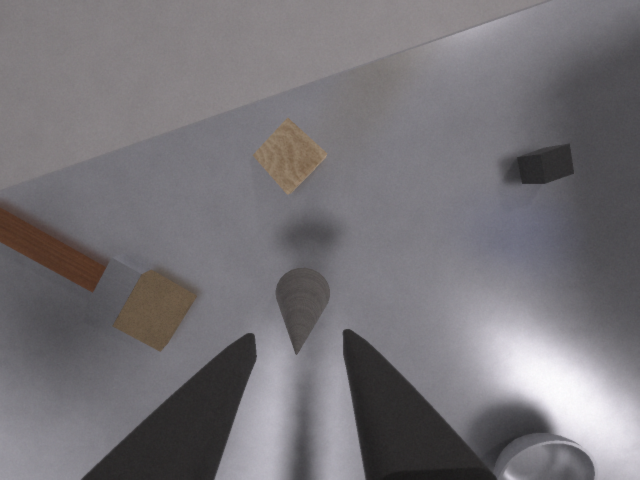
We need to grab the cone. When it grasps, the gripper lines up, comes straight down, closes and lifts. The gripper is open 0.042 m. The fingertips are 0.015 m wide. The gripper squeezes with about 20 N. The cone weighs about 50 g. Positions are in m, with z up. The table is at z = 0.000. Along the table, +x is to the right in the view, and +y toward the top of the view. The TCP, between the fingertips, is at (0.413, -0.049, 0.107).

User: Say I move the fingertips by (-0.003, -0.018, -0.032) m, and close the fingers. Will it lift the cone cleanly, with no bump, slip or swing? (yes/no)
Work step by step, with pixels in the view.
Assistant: Open fingertips: (263, 341) and (332, 338)
Their height above the table: 0.075 m
Way in: clear.
The fingers overlap it by 0.010 m from their tips.
Width at the pads: 0.006 m
Once gripped, the pads press on it about 15° from head-on.
Weight: about 50 g
Center of mass: (301, 304), 0.000 m horizontally from the middle of where it's gripped
The pads can hold that.
Answer: yes

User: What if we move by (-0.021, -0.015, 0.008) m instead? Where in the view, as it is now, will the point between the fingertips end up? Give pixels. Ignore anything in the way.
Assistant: (253, 383)

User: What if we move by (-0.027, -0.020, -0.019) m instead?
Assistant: (254, 357)
